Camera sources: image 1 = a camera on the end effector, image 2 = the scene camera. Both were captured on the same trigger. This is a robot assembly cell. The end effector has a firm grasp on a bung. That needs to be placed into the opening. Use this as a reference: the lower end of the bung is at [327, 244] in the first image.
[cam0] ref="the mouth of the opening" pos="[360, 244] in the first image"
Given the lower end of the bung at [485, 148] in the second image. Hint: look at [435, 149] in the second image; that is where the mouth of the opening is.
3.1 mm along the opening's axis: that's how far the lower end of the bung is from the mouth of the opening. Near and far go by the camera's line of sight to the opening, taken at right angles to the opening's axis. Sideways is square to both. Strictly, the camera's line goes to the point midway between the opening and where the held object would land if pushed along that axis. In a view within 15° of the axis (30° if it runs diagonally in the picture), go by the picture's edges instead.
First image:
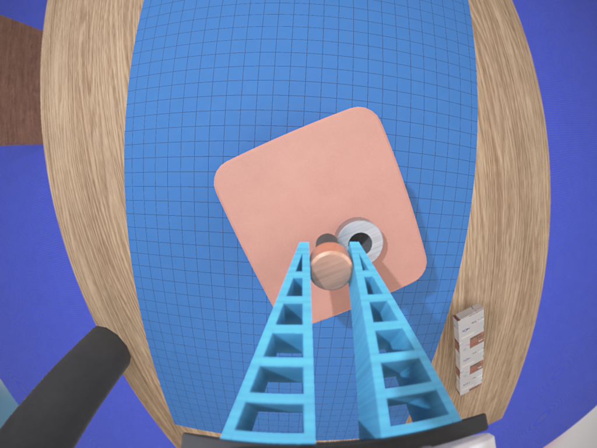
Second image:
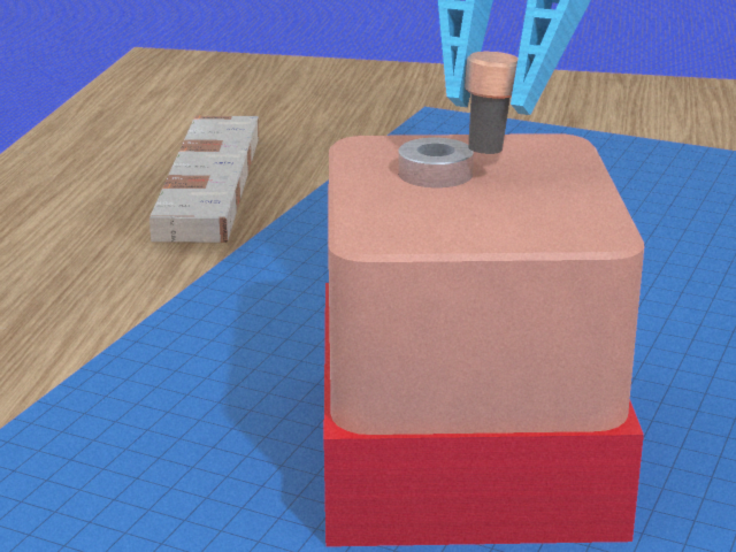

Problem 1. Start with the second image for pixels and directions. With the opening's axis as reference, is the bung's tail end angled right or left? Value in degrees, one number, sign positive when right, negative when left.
4

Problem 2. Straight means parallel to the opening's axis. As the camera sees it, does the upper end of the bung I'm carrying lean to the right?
Yes

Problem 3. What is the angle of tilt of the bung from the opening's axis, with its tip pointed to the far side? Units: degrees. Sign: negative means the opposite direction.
-3

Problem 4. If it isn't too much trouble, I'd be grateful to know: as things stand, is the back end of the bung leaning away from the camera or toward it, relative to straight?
Away

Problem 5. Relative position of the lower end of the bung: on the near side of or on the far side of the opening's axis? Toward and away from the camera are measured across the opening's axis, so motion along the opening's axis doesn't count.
near side

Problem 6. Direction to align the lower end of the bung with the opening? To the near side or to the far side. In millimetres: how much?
6.4 mm to the far side
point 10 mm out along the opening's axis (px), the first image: [364, 250]
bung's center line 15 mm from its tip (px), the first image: [329, 256]
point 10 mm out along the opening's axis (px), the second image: [436, 120]
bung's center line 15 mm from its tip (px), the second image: [490, 103]
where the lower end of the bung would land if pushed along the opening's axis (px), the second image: [484, 157]
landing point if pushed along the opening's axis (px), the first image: [326, 242]
